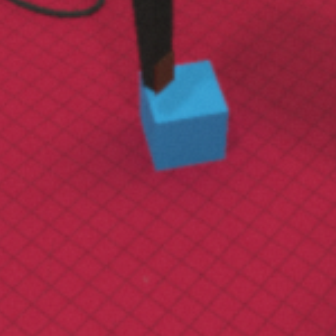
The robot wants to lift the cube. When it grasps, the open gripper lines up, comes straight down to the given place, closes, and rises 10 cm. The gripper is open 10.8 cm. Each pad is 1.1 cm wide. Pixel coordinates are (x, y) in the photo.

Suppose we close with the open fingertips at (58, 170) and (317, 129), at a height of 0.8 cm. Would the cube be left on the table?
No.
